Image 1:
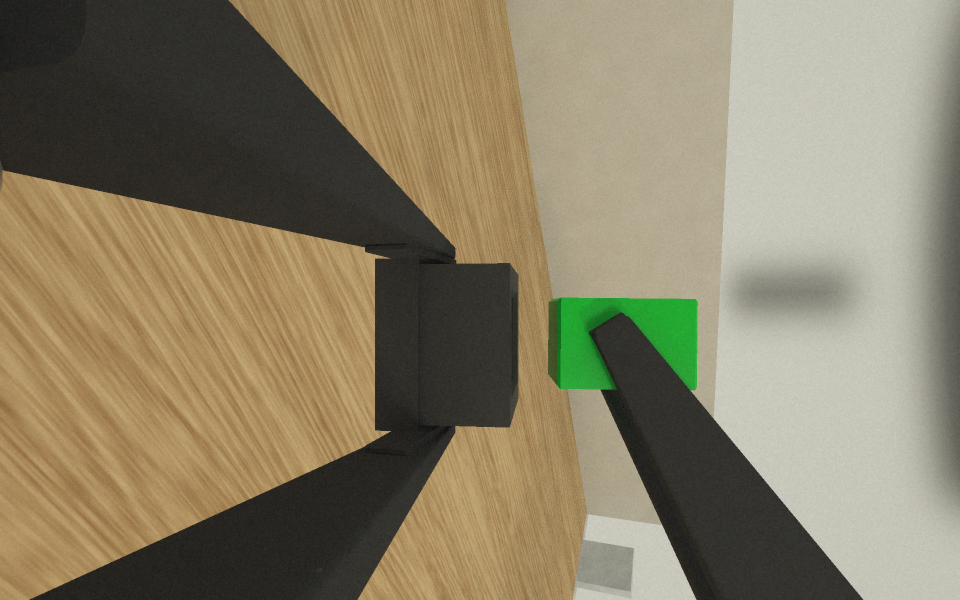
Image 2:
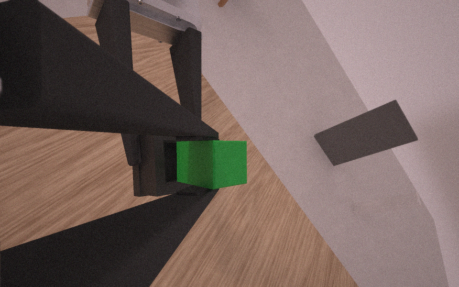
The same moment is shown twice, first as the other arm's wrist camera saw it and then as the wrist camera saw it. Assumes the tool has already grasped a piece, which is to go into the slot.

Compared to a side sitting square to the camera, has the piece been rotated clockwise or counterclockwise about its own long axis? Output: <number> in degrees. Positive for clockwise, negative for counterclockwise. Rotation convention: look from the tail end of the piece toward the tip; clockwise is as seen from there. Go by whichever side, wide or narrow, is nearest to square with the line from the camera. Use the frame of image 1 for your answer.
-4
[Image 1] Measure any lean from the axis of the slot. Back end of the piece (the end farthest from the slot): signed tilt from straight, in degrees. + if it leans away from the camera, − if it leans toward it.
6°
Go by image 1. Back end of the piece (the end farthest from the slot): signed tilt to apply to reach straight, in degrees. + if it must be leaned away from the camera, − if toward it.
-6°
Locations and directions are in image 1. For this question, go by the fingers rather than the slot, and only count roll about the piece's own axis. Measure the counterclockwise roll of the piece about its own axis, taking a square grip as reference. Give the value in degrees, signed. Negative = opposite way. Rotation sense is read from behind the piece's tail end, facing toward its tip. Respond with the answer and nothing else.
0
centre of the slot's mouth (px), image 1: [514, 340]
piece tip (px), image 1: [552, 340]
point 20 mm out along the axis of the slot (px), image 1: [578, 340]
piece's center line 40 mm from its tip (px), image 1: [678, 341]
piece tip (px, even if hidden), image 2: [193, 160]
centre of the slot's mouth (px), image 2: [184, 161]
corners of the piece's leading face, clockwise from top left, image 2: [177, 143], [207, 143], [207, 176], [177, 179]
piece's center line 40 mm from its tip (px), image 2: [231, 163]
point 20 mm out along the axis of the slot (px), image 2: [199, 159]
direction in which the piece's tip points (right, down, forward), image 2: [-0.69, -0.01, 0.73]
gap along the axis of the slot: 11.9 mm
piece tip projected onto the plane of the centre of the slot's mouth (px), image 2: [184, 161]
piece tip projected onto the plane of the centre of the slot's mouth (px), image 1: [514, 340]
